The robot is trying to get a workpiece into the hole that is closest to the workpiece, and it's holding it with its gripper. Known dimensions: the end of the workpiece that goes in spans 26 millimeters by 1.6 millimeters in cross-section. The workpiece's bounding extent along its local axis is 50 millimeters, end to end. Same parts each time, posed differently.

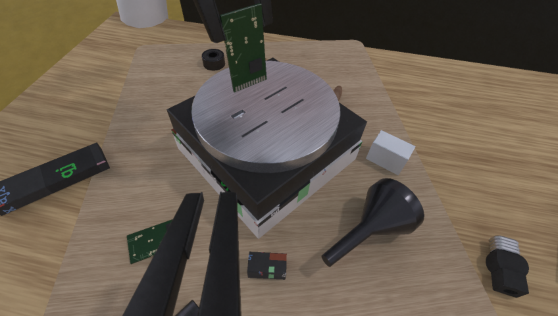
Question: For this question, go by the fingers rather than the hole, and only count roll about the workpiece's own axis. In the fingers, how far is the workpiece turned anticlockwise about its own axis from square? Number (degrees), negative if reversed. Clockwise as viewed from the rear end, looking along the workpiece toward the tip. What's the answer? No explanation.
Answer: -2

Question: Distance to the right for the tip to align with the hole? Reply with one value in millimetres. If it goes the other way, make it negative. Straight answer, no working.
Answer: 1.8

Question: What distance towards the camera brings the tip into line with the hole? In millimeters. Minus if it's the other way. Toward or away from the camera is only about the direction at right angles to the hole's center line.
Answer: -1.3
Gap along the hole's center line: 44.6 mm

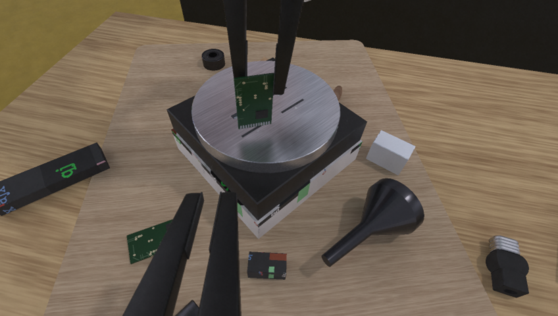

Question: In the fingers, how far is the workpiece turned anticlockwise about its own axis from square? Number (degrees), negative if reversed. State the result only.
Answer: 19

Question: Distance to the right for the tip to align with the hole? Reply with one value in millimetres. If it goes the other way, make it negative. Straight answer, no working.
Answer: -0.1

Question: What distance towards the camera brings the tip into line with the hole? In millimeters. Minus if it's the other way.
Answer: -5.4
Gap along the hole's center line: 9.0 mm

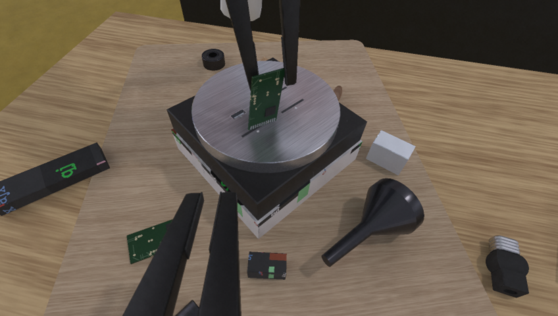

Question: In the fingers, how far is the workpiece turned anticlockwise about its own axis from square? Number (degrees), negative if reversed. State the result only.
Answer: 19

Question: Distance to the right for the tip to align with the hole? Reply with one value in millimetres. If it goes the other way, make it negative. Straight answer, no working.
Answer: -6.1

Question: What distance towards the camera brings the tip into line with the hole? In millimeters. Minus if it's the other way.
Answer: 1.0
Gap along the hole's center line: 3.4 mm

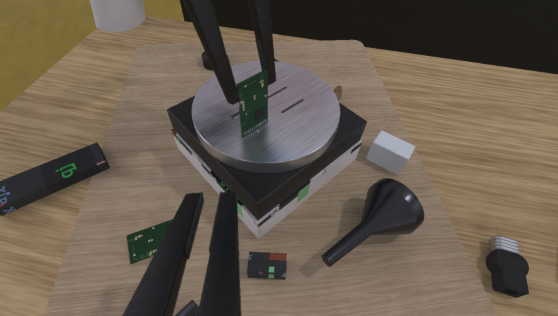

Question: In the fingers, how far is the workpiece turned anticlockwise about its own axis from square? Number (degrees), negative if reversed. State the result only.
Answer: 0

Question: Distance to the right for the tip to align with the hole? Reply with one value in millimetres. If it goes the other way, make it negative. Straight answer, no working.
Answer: 0.0

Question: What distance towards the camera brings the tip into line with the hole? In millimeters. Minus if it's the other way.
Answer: 0.0
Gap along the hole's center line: 0.6 mm
